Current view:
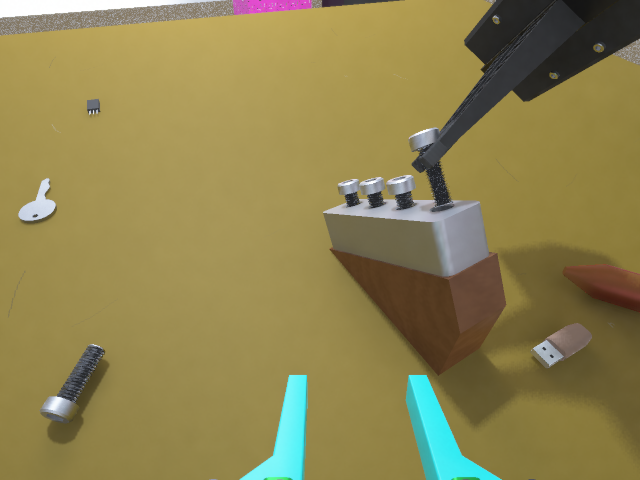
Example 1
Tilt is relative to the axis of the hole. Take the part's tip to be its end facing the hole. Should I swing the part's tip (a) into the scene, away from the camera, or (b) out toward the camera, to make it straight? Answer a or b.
a
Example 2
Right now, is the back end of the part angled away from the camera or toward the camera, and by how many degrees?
Away from the camera, 11 degrees
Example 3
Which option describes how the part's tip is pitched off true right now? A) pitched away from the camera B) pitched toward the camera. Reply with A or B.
B
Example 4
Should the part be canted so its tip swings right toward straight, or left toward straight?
Left
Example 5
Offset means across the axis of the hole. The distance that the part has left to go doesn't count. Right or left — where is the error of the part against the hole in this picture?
Right
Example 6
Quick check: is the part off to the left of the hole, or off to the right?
It's off to the right.
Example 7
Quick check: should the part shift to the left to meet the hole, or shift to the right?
It should shift to the left.
